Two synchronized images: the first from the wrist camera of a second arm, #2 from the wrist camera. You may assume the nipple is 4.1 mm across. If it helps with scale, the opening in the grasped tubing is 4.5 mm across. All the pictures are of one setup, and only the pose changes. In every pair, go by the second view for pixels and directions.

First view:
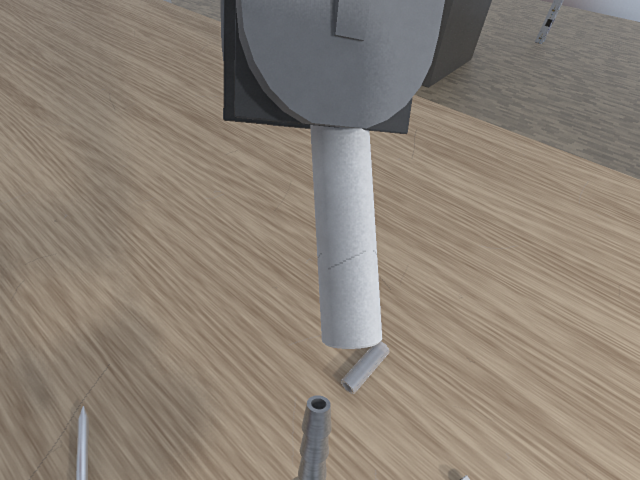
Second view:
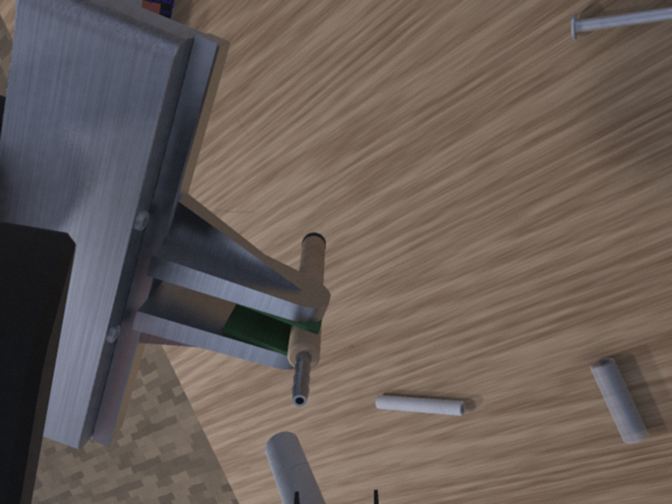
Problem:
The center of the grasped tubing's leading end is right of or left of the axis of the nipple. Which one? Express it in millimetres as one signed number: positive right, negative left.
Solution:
-2.8
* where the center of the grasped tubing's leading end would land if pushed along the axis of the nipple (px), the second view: [286, 408]
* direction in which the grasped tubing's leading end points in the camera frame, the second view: [-0.34, -0.38, 0.86]
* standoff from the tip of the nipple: 11.1 mm

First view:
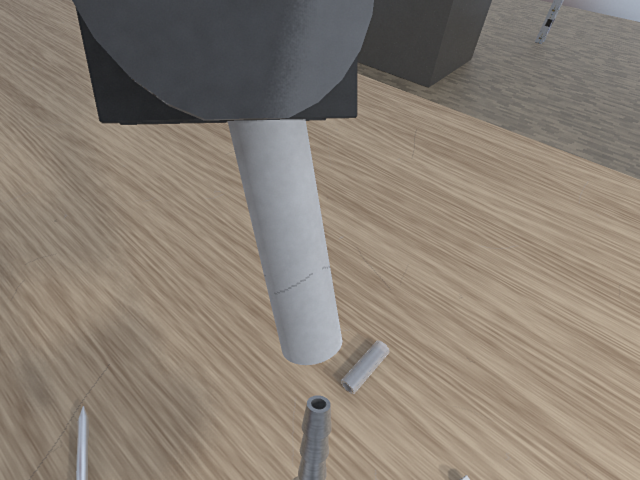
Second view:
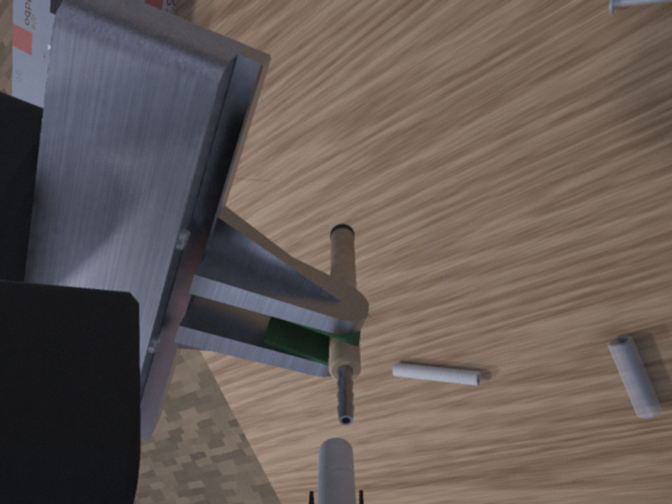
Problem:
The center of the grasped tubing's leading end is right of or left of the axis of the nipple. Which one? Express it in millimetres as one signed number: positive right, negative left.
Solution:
-2.2
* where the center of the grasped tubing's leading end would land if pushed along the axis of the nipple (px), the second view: [335, 413]
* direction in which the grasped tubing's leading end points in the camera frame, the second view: [-0.01, -0.30, 0.95]
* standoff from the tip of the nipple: 10.4 mm

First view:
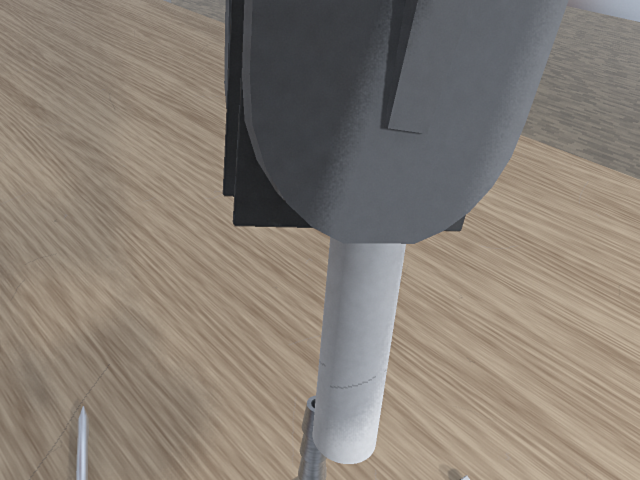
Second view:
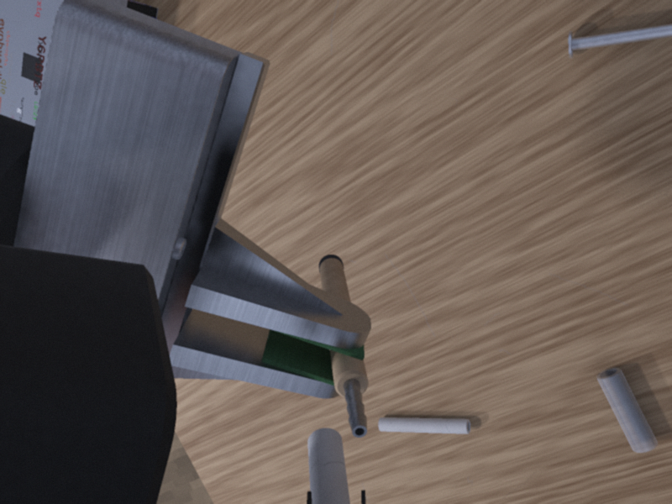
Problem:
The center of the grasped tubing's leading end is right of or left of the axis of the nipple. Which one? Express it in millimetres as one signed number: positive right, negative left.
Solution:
-7.5
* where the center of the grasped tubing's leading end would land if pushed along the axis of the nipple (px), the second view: [324, 435]
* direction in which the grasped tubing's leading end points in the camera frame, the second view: [-0.08, -0.39, 0.92]
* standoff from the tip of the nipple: 1.5 mm

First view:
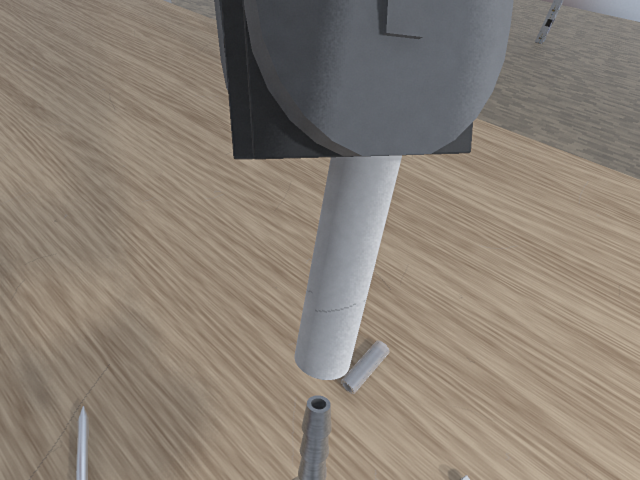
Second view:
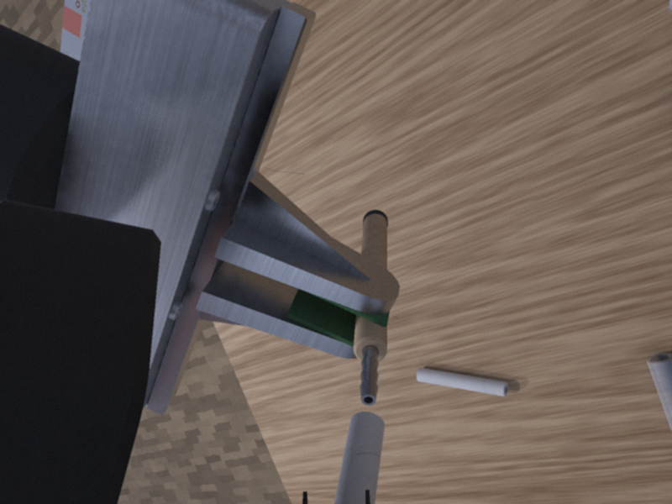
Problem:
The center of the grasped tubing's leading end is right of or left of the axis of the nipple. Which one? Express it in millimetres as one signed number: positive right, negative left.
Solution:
0.0
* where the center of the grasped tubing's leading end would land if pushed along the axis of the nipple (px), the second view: [368, 399]
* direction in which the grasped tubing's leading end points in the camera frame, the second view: [0.17, -0.55, 0.82]
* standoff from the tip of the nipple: 6.5 mm

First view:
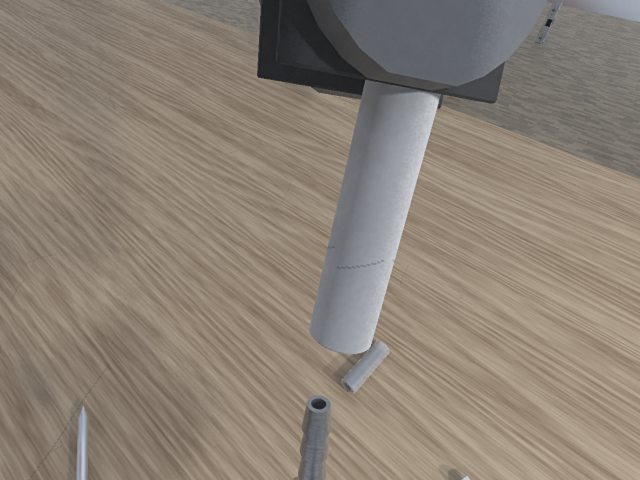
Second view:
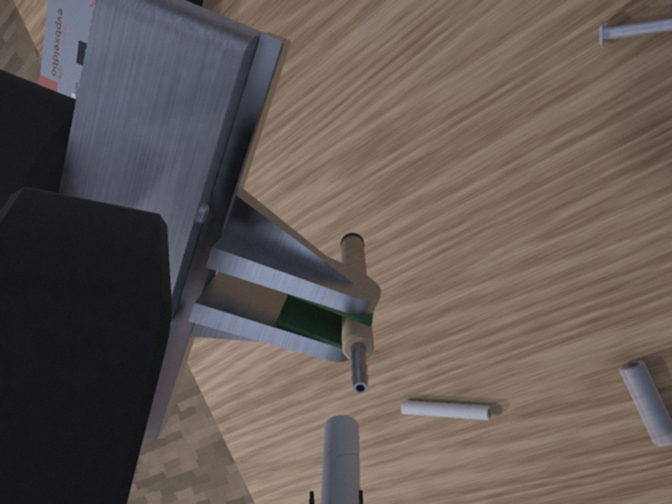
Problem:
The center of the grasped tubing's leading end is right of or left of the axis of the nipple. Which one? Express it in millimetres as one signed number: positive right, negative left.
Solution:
-4.3
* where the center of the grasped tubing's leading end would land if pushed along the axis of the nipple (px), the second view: [341, 388]
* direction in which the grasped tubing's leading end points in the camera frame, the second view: [0.02, -0.52, 0.85]
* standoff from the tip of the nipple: 12.6 mm
